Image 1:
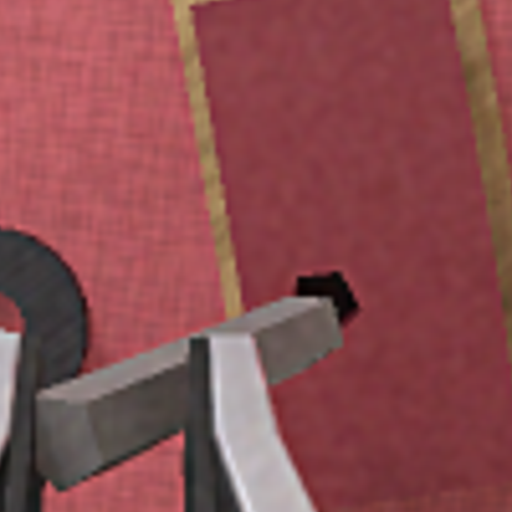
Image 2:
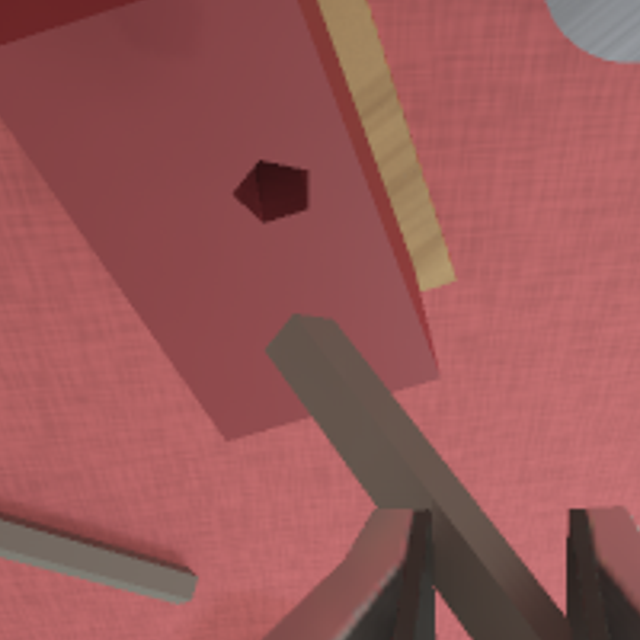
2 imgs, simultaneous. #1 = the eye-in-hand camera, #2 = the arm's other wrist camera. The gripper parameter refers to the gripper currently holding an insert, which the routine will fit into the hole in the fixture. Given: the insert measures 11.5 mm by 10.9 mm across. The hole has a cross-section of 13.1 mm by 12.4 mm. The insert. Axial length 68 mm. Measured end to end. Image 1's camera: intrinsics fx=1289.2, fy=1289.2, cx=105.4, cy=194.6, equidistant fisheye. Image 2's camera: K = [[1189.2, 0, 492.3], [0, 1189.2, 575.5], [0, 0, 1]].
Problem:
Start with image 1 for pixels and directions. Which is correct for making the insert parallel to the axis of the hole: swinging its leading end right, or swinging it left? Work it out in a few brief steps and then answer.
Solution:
Leading end at (310, 328)
50 mm back along its center line: (142, 404)
If it were straight, that would be at (281, 381)
The difference has a component of 142.3 px left
At about 8.35 px/mm, that's 142.3 / 8.35 = 17.0 mm
Its rear end leans asin(17.0 / 50) = 20° that way, so its leading end points right
Answer: left
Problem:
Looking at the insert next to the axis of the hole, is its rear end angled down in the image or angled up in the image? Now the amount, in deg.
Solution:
4° down
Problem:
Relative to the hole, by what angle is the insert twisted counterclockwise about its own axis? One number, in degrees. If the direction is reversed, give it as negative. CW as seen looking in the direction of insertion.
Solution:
-10
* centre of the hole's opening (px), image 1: (323, 304)
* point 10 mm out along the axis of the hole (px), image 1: (320, 310)
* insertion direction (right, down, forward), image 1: [0.22, -0.02, 0.97]
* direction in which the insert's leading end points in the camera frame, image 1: [0.54, -0.10, 0.84]
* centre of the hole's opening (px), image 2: (274, 192)
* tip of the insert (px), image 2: (301, 343)
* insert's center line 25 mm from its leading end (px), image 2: (381, 450)
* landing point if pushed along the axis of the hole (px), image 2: (275, 190)
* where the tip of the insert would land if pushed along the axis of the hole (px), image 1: (322, 306)
